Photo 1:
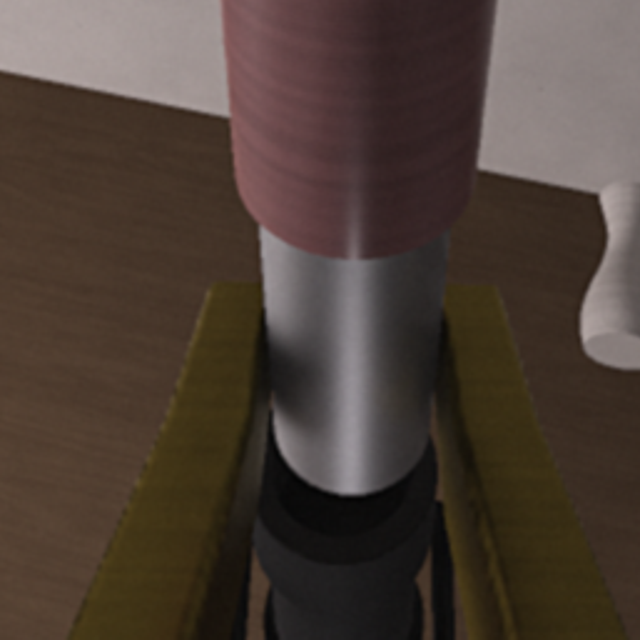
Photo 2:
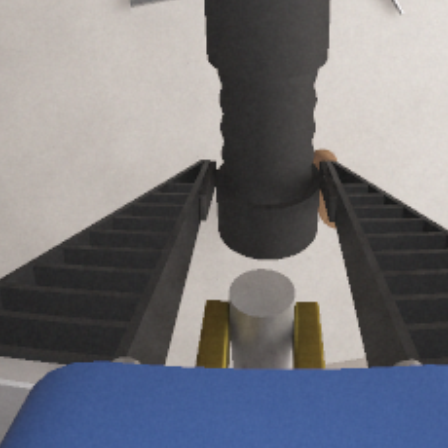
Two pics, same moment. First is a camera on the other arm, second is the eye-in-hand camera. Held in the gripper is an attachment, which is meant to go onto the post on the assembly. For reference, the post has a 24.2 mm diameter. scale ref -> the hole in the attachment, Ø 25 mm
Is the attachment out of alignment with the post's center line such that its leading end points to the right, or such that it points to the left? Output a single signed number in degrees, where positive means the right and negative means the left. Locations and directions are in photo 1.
0
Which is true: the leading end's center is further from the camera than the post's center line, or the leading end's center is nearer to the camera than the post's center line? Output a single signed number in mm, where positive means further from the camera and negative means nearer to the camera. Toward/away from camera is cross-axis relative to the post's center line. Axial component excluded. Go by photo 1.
6.3
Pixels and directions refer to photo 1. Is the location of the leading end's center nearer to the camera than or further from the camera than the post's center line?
Further
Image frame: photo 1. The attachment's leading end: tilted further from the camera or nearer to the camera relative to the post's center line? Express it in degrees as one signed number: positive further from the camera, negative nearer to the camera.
0
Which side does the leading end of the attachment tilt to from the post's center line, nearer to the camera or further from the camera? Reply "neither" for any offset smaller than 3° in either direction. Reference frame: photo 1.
neither
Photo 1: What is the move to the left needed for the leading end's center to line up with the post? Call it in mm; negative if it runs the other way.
-1.7
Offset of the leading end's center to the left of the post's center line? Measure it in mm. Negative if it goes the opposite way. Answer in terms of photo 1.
1.7
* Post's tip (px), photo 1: [352, 418]
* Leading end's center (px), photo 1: [341, 465]
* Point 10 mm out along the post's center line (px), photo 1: [352, 451]
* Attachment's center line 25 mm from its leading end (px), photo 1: [342, 530]
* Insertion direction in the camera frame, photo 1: [0.02, -0.76, -0.65]
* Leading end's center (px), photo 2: [268, 227]
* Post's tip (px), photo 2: [262, 292]
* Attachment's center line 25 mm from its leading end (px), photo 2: [268, 166]
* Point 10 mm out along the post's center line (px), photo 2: [262, 272]
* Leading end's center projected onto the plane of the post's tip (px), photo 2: [267, 279]
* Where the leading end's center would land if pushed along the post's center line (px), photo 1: [341, 382]
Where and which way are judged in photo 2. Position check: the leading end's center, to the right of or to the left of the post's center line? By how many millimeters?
1.9 mm right
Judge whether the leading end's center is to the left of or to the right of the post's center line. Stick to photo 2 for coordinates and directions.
Right
